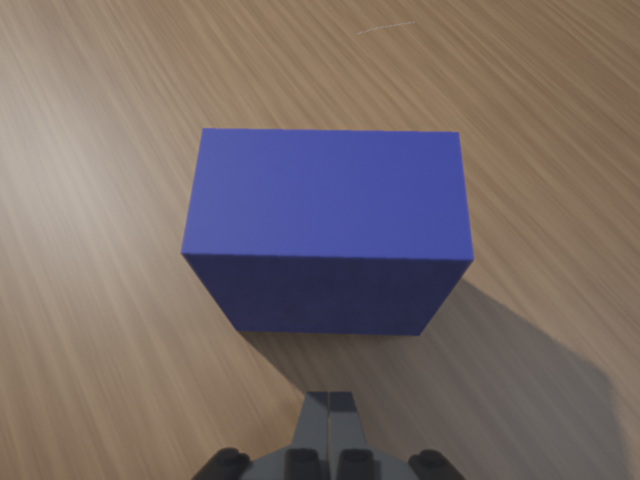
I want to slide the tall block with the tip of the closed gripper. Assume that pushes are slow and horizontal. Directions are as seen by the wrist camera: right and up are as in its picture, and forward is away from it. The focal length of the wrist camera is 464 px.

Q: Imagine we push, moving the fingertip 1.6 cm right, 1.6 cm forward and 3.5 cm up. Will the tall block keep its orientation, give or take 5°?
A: No
